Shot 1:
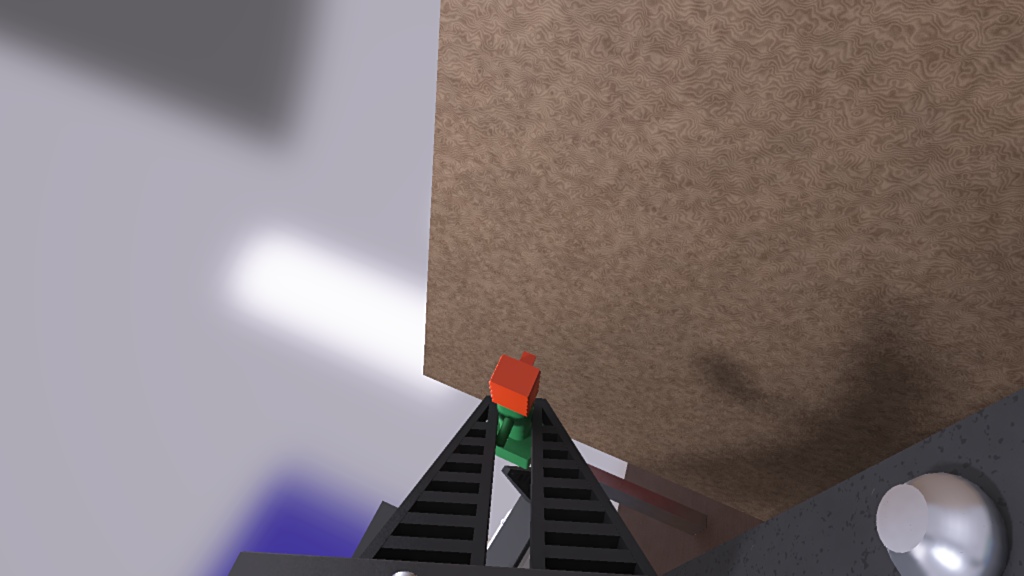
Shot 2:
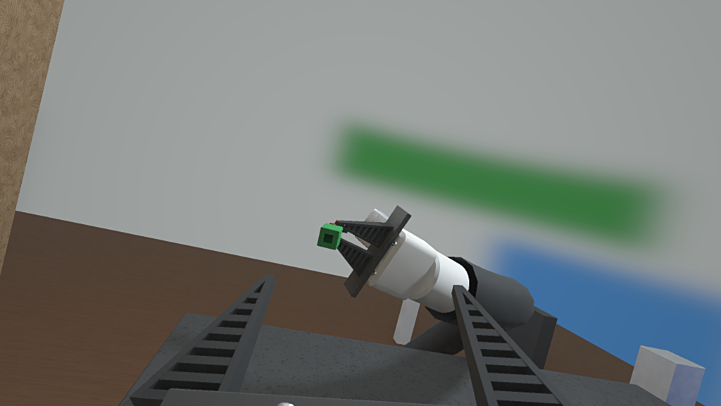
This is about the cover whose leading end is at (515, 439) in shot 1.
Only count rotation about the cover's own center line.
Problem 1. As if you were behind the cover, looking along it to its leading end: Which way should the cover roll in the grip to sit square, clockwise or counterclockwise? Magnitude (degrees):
21° counterclockwise
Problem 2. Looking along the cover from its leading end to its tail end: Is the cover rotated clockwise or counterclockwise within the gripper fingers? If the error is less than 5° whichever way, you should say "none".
Counterclockwise
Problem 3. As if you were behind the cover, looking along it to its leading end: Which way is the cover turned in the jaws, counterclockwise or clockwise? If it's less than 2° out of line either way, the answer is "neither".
Clockwise
